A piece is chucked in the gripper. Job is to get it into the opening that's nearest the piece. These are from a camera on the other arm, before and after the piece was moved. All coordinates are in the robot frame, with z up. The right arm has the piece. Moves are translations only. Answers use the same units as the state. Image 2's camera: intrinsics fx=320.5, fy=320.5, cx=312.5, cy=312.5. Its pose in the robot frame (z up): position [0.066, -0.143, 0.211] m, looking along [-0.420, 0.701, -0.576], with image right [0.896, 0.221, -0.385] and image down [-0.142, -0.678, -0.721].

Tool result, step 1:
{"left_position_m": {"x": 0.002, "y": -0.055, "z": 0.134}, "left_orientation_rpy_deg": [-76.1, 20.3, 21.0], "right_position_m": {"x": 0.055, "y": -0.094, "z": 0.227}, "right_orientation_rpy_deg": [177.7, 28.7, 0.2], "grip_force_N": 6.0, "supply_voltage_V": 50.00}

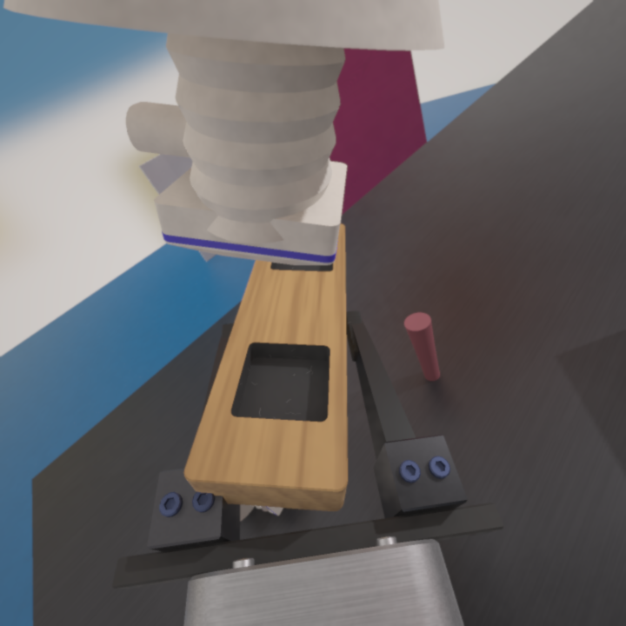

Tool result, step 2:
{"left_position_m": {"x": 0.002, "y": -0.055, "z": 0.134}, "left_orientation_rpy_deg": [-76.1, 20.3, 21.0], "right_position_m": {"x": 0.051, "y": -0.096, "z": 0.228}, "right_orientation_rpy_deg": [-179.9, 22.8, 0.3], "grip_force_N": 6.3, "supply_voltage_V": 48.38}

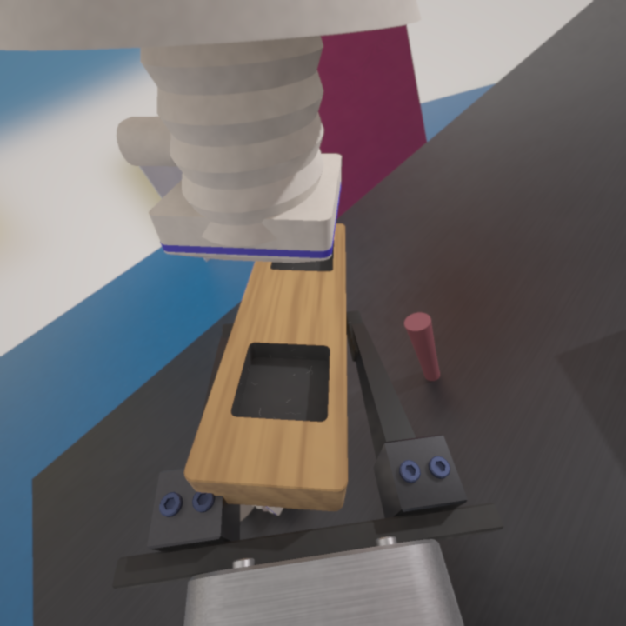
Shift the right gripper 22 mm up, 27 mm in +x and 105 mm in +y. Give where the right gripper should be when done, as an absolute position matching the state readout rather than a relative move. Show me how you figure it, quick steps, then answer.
Now at {"x": 0.051, "y": -0.096, "z": 0.228}
Move by {"x": 0.027, "y": 0.105, "z": 0.022}
x: 0.051 + 0.027 = 0.078
y: -0.096 + 0.105 = 0.009
z: 0.228 + 0.022 = 0.250
So: {"x": 0.078, "y": 0.009, "z": 0.250}

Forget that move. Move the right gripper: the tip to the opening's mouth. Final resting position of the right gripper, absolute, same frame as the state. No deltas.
{"x": 0.031, "y": -0.093, "z": 0.183}
